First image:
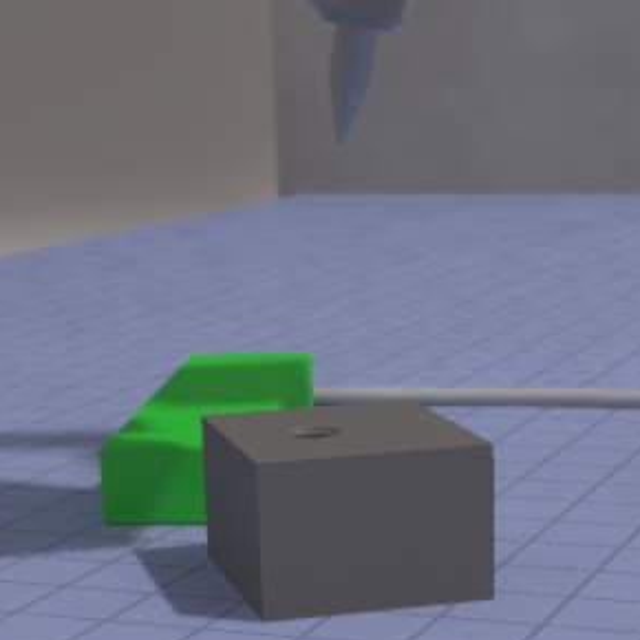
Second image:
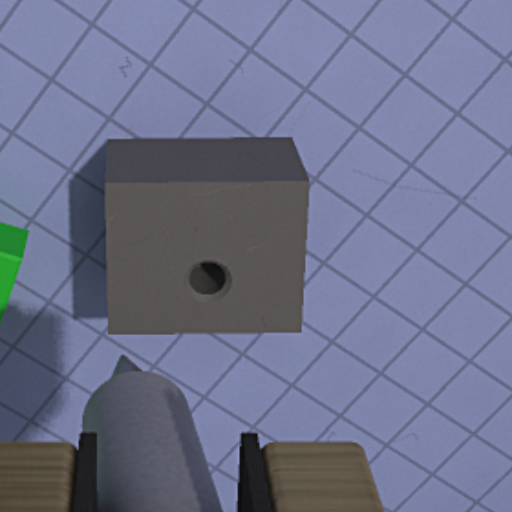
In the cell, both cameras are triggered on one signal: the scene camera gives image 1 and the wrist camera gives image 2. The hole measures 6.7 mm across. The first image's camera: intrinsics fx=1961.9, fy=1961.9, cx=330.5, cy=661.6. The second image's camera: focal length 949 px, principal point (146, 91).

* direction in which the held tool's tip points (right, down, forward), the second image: [-0.12, -0.18, 0.98]
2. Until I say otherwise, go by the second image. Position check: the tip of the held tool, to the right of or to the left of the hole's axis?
left
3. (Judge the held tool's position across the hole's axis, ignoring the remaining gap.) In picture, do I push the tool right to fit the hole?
Yes
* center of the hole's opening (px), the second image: (207, 281)
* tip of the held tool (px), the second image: (122, 357)
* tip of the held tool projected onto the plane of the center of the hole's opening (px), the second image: (125, 236)
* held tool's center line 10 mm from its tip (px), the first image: (351, 66)
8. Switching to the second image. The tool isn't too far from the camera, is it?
No, it isn't.
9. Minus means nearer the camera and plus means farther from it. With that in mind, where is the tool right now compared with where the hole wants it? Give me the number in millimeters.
-10 mm
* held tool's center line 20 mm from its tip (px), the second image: (138, 433)
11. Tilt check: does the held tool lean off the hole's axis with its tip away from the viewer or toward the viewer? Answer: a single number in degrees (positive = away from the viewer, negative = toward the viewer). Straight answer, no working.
8
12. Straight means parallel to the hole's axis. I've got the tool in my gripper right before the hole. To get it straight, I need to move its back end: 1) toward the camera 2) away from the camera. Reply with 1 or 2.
2
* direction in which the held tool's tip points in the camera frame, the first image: [-0.14, 0.92, 0.36]
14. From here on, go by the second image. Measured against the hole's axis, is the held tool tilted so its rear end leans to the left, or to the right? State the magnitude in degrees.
right, 7°
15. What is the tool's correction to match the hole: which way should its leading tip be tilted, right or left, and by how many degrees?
Right, 7 degrees
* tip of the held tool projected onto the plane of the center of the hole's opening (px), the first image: (347, 408)
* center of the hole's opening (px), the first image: (309, 431)
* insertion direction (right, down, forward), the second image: [-0.01, -0.33, 0.94]
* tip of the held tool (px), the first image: (340, 143)
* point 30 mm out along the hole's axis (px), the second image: (222, 385)
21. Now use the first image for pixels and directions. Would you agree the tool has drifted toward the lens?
No
